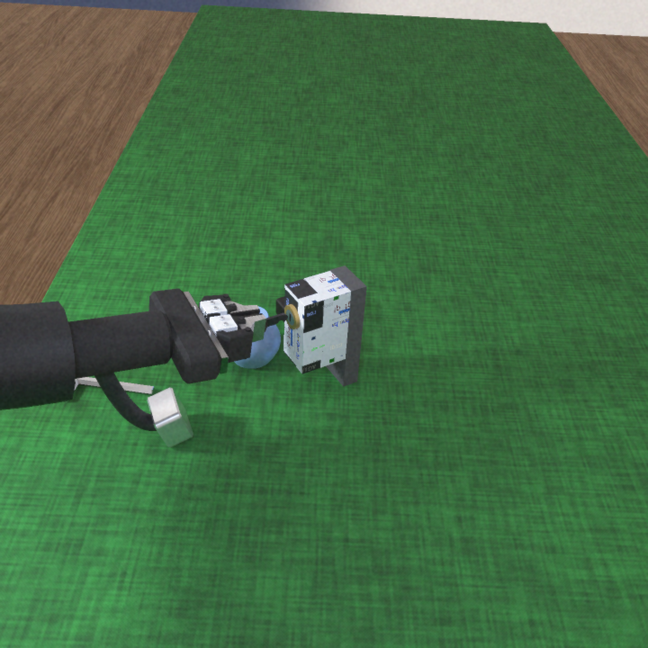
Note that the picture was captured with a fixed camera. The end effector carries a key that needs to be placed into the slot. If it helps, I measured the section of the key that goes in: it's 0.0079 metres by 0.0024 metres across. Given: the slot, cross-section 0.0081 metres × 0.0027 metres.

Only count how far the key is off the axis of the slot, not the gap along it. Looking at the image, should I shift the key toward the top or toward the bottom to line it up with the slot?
Shift it toward the bottom of the image.
